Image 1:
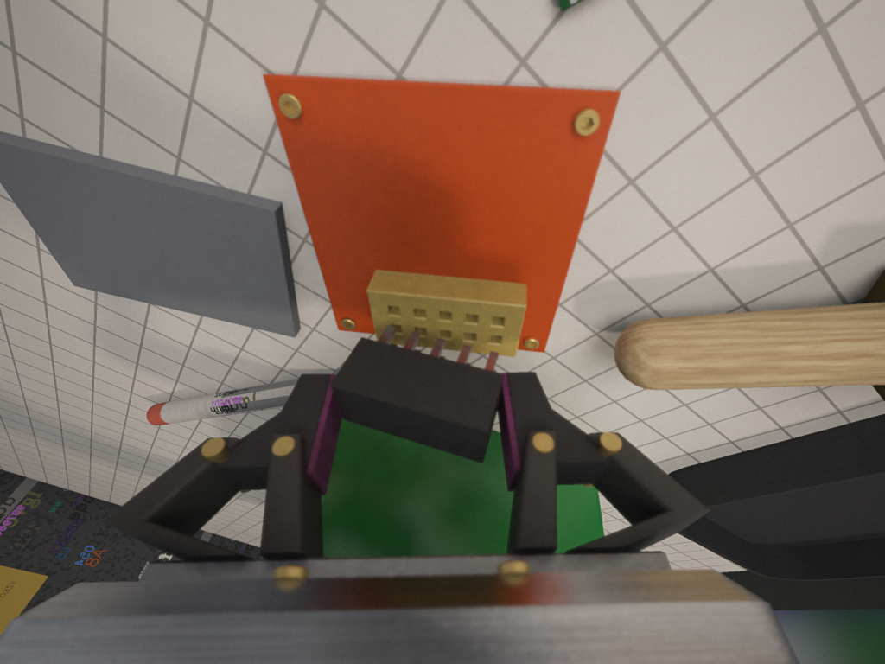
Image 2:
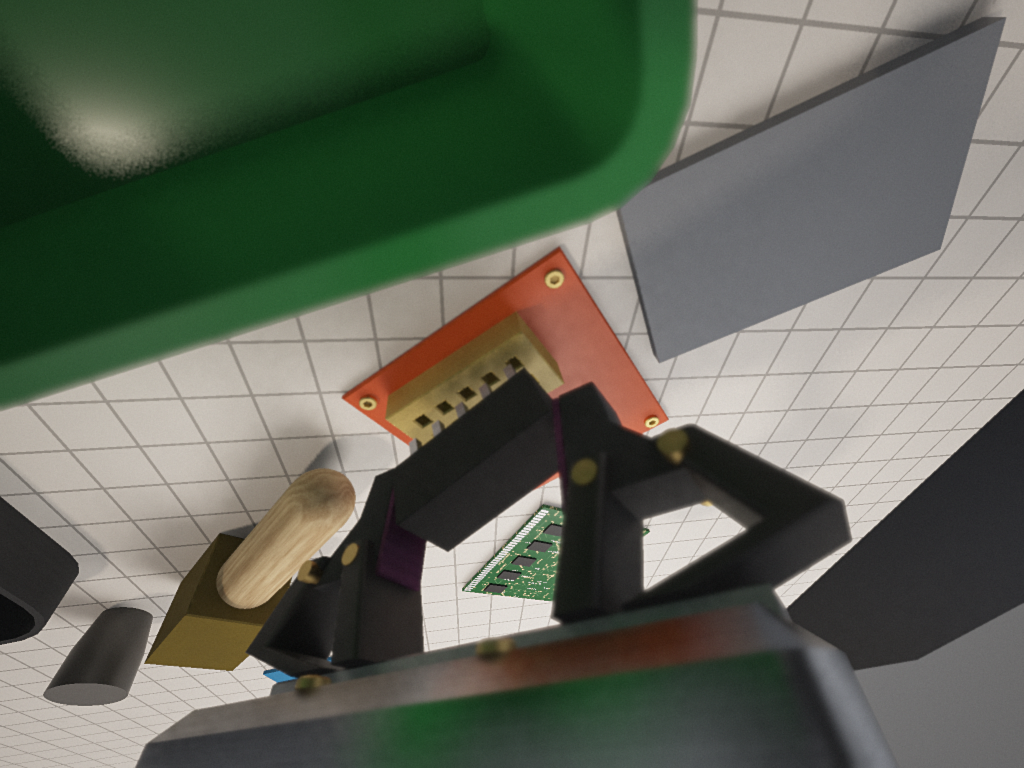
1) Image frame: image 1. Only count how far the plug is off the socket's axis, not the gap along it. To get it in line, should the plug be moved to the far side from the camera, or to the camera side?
To the camera side, 2.8 mm.
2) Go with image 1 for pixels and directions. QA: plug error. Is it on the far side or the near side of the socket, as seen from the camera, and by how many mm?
Far side, 2.8 mm
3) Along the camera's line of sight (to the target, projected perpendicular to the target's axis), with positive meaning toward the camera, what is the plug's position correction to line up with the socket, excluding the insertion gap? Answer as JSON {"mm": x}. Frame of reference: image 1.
{"mm": 2.8}
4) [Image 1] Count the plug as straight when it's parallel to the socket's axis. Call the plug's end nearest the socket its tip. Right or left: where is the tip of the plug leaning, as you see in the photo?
right
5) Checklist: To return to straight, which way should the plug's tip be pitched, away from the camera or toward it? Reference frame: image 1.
The tip should be pitched 1.9° away from the camera.
